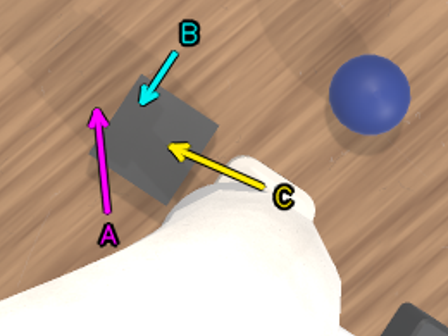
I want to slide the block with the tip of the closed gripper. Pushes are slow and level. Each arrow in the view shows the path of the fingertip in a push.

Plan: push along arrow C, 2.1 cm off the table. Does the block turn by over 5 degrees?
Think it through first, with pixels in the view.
The push goes from (262, 186) to (171, 146).
In the view, it goes mostly left.
The center of mass is at (154, 138).
The push's line passes through the center of mass.
Pushing left, through the center of mass, slides it with almost no turn.
Answer: No
